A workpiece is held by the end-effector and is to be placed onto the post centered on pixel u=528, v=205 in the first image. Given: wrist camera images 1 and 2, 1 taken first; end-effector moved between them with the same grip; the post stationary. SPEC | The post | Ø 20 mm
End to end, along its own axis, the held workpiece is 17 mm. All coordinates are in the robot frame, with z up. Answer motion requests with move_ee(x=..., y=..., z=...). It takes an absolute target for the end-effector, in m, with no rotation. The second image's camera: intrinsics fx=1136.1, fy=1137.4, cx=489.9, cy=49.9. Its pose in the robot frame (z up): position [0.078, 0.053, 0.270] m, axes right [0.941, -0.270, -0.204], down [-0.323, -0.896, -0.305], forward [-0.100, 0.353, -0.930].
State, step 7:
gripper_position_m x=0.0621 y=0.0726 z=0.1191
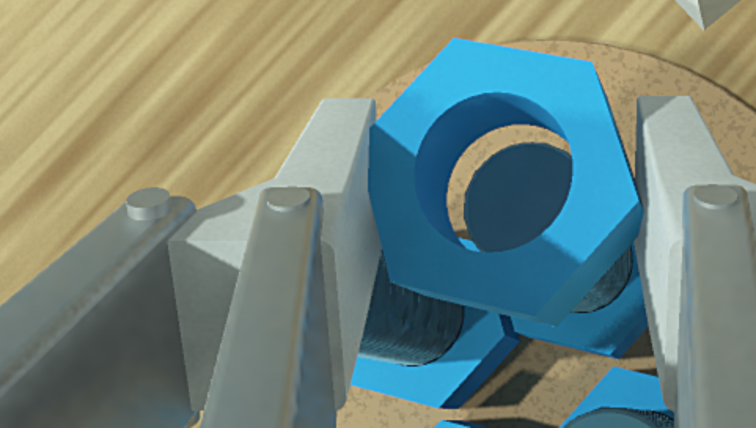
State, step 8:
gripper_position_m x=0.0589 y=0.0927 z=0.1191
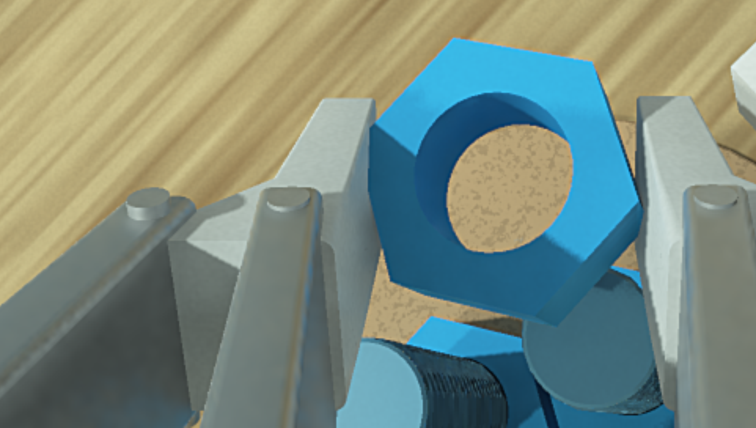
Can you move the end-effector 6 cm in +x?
move_ee(x=0.1189, y=0.0927, z=0.1191)
